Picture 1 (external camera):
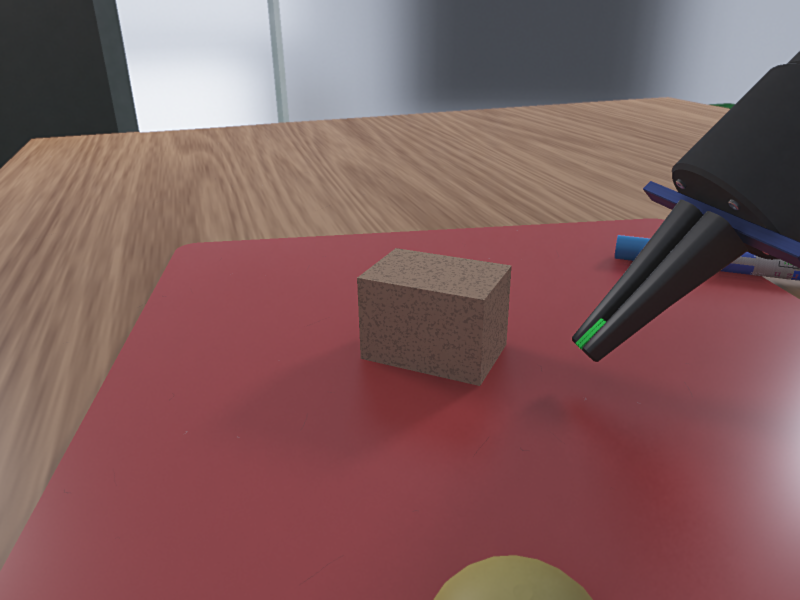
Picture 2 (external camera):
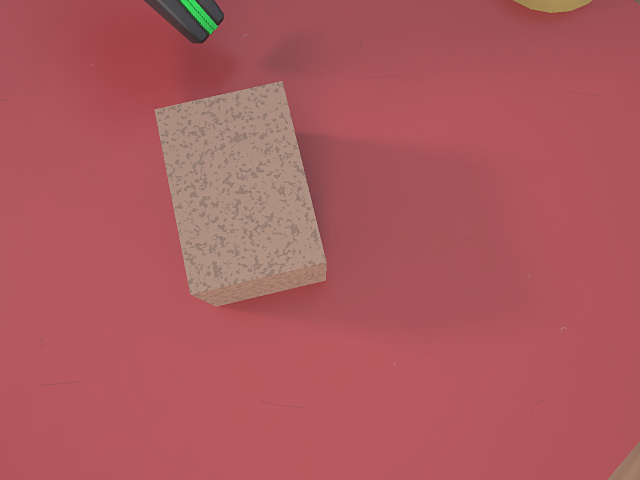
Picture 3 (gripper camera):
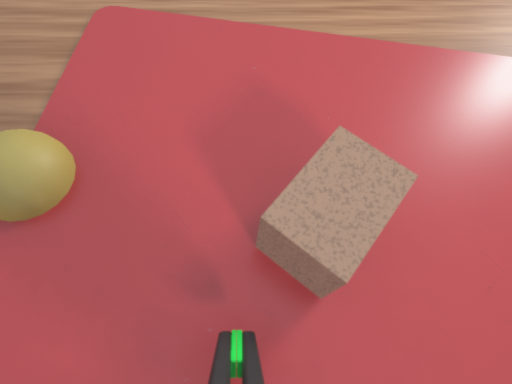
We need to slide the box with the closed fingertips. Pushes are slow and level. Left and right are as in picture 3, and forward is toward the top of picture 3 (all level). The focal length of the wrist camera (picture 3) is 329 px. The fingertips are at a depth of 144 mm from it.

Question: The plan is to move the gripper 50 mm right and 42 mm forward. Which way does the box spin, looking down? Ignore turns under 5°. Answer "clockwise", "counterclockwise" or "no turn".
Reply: counterclockwise

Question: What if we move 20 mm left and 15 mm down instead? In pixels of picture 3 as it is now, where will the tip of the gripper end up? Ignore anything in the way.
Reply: (195, 338)

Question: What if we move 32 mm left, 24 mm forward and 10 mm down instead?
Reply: (173, 285)
